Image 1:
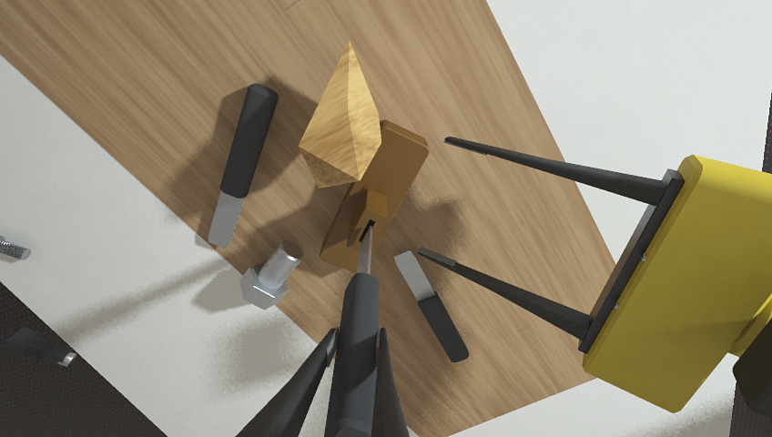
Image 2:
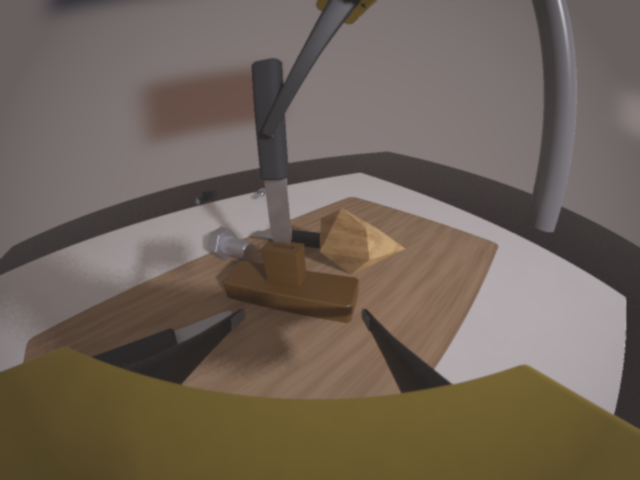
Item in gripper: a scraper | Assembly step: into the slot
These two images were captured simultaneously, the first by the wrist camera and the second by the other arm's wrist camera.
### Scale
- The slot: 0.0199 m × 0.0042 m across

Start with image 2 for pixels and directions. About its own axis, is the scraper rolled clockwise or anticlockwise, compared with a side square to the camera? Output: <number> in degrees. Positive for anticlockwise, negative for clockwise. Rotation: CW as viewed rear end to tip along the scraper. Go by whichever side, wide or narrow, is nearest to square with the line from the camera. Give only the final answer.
-27.4

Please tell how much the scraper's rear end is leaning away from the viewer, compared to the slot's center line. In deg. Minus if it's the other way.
-0.1

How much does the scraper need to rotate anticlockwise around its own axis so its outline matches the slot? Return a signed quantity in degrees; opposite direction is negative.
0.0

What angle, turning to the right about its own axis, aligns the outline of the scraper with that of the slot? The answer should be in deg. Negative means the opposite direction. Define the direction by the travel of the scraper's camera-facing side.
0.0

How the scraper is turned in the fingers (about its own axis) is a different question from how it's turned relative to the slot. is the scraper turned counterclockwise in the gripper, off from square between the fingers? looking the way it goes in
no

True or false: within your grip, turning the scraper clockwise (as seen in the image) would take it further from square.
True

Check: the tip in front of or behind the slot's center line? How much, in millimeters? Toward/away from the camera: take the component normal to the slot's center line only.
In front, 0.1 mm
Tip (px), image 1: (366, 234)
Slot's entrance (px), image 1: (366, 232)
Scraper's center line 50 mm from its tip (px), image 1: (362, 283)
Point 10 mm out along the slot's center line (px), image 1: (365, 240)
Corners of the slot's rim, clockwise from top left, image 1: (369, 219), (375, 221), (363, 244), (357, 242)
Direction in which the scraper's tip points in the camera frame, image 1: [0.00, -0.48, 0.88]
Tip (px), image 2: (282, 242)
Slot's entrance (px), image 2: (282, 246)
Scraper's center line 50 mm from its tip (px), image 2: (275, 181)
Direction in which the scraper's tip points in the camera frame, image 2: [0.04, 0.88, 0.48]
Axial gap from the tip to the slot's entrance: 3.5 mm
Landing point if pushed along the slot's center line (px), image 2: (282, 246)
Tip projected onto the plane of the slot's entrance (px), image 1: (366, 231)
